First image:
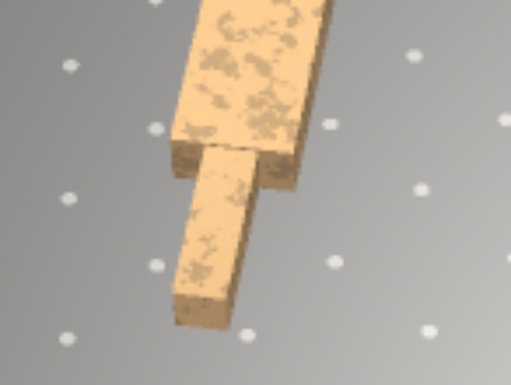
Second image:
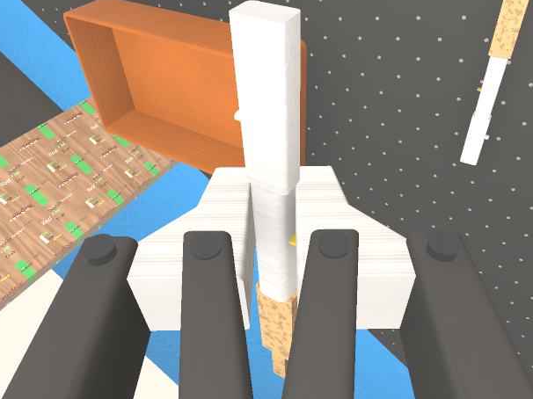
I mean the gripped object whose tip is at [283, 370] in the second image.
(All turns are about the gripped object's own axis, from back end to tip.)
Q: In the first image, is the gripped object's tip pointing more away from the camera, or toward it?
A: Toward
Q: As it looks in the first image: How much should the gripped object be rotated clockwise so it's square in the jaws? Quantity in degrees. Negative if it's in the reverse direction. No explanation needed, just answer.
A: 31
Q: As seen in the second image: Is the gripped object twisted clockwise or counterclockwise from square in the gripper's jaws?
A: Clockwise
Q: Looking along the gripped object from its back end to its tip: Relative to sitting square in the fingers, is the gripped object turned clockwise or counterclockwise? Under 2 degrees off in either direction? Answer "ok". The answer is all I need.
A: Clockwise
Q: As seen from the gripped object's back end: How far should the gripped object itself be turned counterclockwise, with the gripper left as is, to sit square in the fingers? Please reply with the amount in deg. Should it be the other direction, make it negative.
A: 31
